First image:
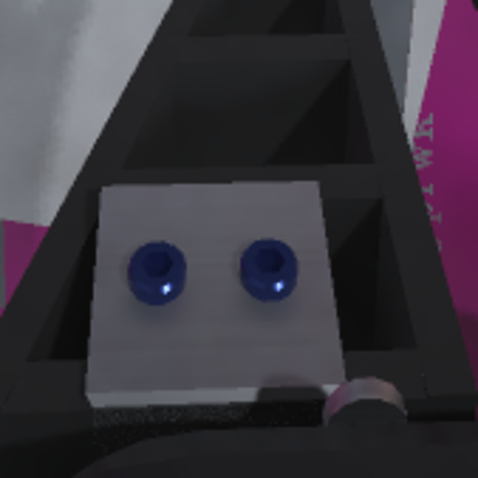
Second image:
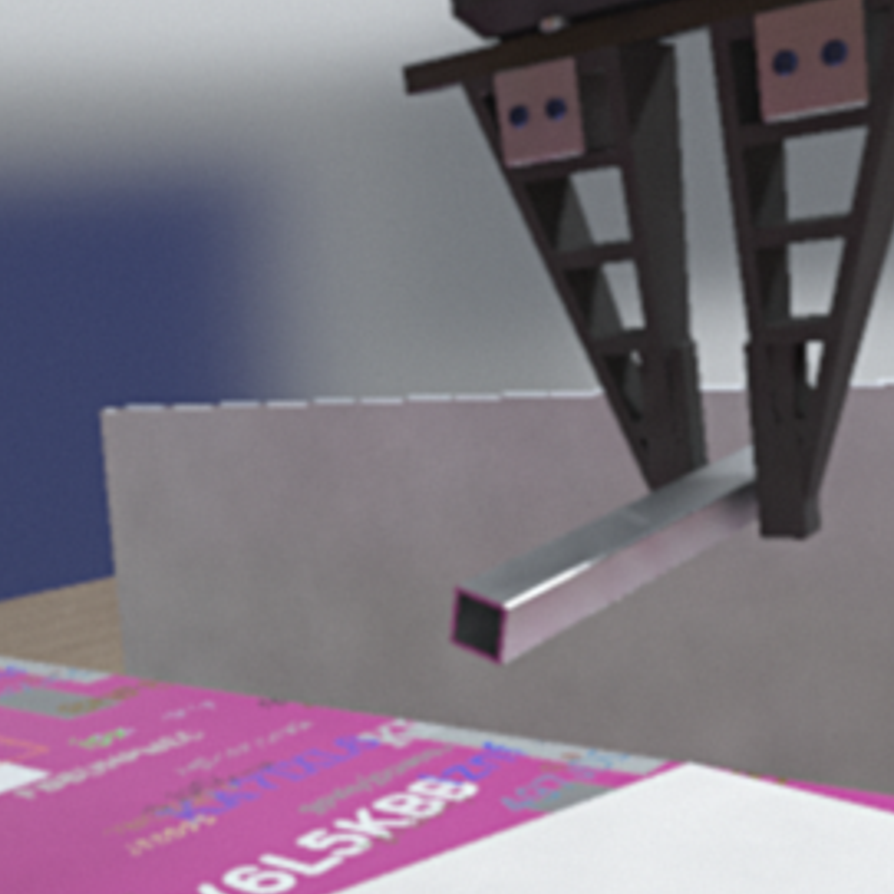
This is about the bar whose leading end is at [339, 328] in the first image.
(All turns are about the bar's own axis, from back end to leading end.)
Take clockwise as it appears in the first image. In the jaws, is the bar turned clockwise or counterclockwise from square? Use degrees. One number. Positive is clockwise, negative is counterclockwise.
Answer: -15.9
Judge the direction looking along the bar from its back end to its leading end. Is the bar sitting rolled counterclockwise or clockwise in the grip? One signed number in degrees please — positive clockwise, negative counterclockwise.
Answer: -15.9
